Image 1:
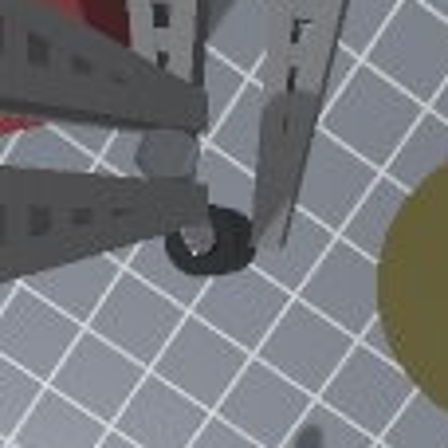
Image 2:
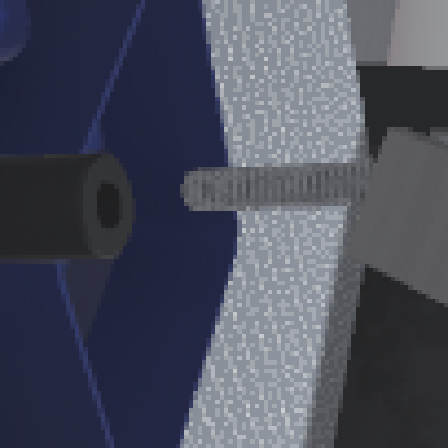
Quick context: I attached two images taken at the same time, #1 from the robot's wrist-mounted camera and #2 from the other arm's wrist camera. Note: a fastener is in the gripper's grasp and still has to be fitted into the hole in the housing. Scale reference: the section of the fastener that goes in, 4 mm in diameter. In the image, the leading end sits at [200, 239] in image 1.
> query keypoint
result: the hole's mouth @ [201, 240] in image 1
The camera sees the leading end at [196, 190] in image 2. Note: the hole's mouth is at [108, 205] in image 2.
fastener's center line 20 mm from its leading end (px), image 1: [179, 186]
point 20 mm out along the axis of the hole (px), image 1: [180, 239]
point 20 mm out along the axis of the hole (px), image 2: [296, 198]
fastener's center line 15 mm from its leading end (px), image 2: [314, 185]
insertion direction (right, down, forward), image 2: [-0.92, -0.02, 0.39]
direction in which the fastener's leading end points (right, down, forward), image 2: [-0.75, -0.07, 0.66]
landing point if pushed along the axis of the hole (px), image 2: [107, 194]
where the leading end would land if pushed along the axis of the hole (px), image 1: [209, 240]

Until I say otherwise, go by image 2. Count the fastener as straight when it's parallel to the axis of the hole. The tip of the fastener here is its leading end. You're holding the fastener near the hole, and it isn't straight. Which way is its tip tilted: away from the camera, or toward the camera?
away

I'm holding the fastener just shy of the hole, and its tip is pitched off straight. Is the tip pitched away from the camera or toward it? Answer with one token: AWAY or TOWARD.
AWAY

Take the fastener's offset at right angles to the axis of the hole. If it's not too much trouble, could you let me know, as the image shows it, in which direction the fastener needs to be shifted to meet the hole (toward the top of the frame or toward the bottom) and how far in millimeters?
Toward the bottom of the frame, 1.1 mm

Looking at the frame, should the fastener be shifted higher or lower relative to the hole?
Lower

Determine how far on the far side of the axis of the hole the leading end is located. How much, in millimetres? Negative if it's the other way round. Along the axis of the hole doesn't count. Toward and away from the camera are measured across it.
-0.1
